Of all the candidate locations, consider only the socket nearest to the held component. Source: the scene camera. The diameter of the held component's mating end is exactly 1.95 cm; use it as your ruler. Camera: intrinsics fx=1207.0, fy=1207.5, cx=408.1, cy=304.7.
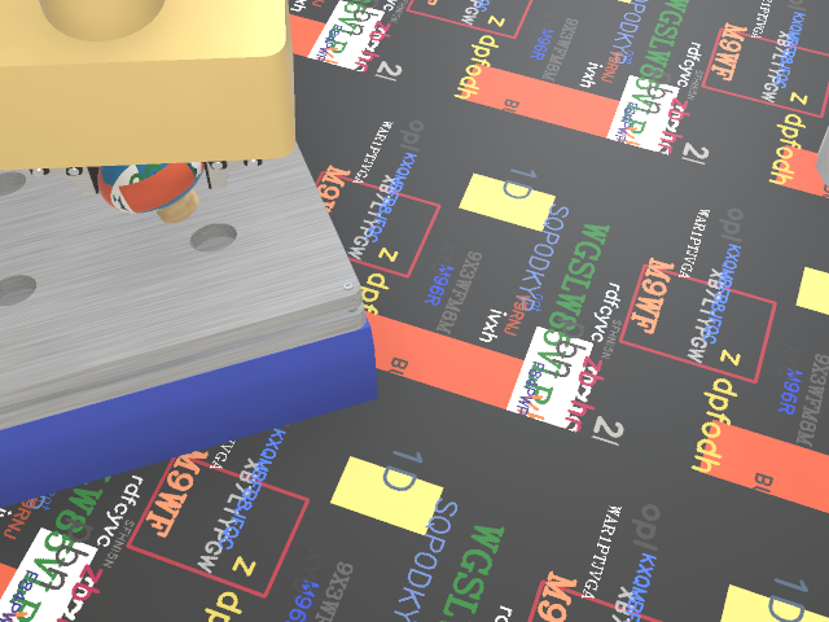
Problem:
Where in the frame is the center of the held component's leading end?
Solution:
(180, 209)
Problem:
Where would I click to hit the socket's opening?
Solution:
(213, 237)
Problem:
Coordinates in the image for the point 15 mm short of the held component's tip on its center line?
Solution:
(164, 185)
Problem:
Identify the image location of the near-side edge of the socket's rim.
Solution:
(217, 250)
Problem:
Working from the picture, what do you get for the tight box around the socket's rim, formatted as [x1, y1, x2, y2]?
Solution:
[189, 223, 236, 251]
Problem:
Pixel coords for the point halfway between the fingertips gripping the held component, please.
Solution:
(154, 179)
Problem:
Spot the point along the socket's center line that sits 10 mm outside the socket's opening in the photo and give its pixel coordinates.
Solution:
(208, 220)
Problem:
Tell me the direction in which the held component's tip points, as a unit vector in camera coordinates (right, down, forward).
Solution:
[0.35, 0.68, 0.64]
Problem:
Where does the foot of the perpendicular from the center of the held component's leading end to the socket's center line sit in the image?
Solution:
(204, 205)
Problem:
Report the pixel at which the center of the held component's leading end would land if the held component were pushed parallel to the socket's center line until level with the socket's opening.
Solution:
(189, 241)
